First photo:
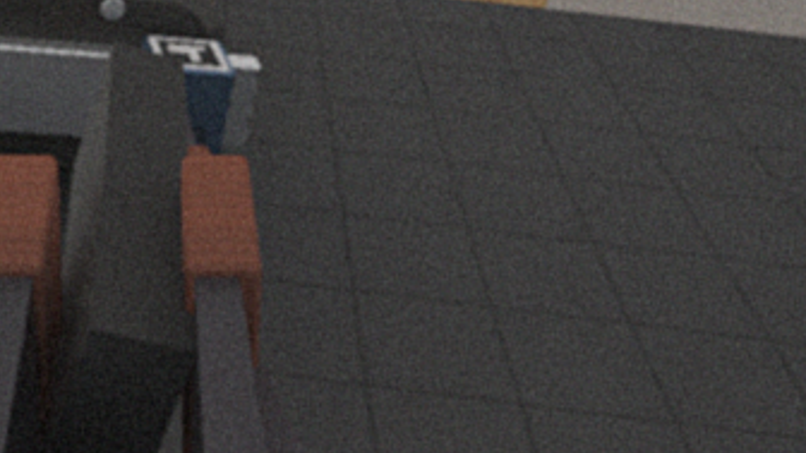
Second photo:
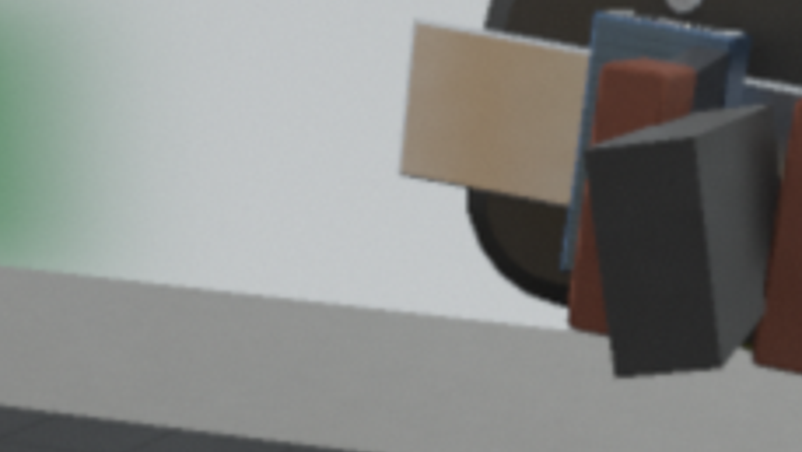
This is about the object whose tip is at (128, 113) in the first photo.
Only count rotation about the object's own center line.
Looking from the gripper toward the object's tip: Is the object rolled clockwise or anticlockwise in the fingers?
Clockwise
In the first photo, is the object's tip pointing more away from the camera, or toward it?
Away
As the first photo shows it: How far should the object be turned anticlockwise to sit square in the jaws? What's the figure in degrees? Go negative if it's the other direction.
16
